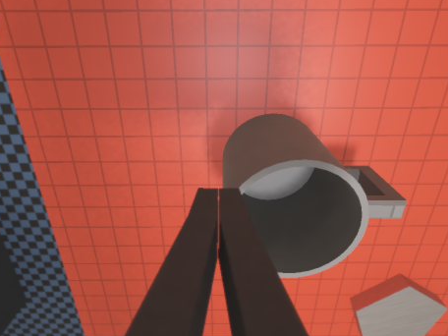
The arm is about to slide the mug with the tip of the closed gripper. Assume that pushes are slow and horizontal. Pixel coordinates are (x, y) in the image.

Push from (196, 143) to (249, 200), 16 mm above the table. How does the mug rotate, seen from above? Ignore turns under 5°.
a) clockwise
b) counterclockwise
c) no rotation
b
